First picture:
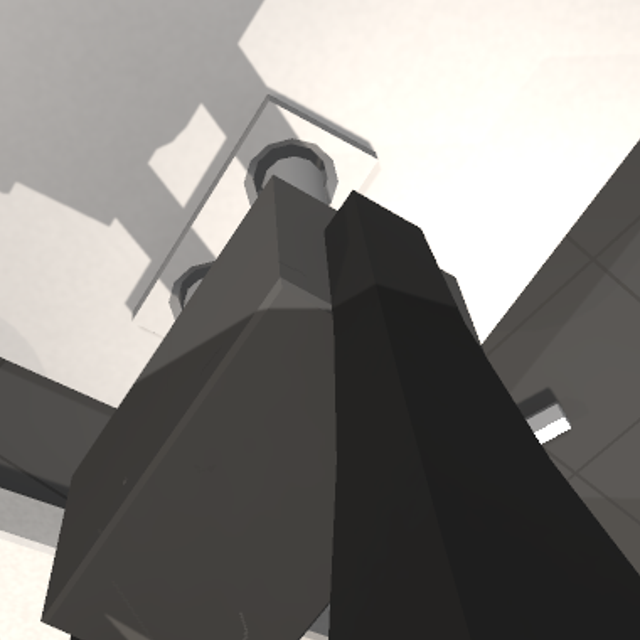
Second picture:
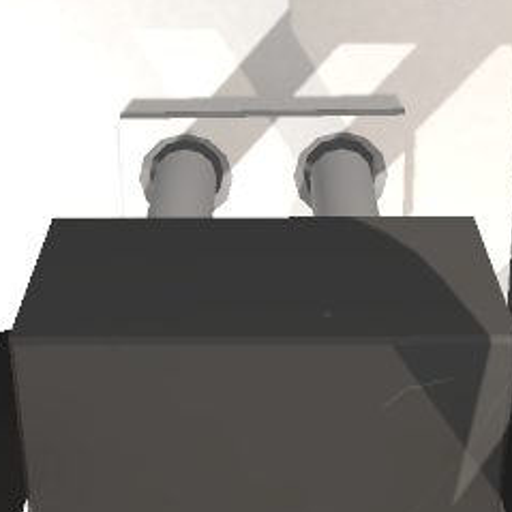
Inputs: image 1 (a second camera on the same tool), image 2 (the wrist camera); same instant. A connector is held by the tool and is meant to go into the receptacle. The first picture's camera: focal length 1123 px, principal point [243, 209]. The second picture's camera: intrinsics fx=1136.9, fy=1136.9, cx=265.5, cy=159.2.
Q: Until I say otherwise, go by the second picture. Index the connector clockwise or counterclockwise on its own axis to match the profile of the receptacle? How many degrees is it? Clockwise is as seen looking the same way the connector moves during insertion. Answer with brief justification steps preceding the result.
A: Across its tip, its midline runs from [156, 177] to [369, 177]
Matched to the receptacle, that would run from [156, 179] to [369, 175]
So it's rolled about 1° clockwise
Final answer: 1° counterclockwise
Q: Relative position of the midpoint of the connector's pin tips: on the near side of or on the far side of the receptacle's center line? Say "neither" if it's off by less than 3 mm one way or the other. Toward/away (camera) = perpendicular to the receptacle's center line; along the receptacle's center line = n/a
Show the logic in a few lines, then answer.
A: The second picture: tip at [263, 177], receptacle at [263, 176]
The first picture: tip at [252, 245], receptacle at [251, 243]
Let g be the gap along the axis, d the offset away from the second picture's camera, and s the offset to the right in the second picture
s ≈ 0.0 mm
In the second picture it looks 0.1 mm out along the axis: 0.38 g + 0.93 d = 0.1
In the first picture it looks 0.2 mm out along the axis: 0.46 g - 0.56 d + 0.69 s = 0.2
Solving: g = 0.4 mm, d = 0.0 mm
Final answer: neither
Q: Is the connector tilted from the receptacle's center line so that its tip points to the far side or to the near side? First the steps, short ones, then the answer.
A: Tip at [263, 177]
30 mm back along its center line: [263, 416]
If it were straight, that would be at [259, 391]
The difference has a component of 24.8 px to the far side
At about 16.15 px/mm, that's 24.8 / 16.15 = 1.5 mm
Its rear end leans asin(1.5 / 30) = 3° that way, so its tip points to the near side
Final answer: near side
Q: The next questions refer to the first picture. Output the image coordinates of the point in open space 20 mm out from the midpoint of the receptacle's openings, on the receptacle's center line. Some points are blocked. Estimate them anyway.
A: [269, 387]
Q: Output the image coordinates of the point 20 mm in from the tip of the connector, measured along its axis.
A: [256, 385]
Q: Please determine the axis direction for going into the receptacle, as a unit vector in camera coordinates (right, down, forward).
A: [-0.05, -0.43, 0.90]
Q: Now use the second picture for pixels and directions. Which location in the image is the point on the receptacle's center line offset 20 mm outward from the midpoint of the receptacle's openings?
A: [261, 299]
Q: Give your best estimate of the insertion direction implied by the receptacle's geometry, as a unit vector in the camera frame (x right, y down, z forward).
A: [0.00, -0.36, 0.93]
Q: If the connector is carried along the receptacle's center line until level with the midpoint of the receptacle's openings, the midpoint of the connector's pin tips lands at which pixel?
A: [263, 176]
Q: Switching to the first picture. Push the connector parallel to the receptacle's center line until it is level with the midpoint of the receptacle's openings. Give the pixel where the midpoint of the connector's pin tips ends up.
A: [252, 243]
